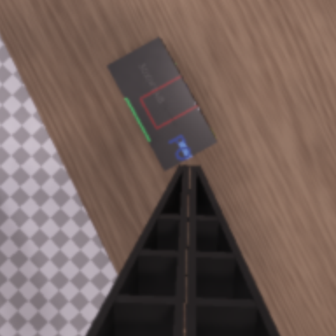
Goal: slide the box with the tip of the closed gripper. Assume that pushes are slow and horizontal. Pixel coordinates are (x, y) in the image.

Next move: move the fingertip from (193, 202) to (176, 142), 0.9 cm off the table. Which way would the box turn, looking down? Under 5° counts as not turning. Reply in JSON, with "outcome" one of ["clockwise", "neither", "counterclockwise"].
{"outcome": "neither"}
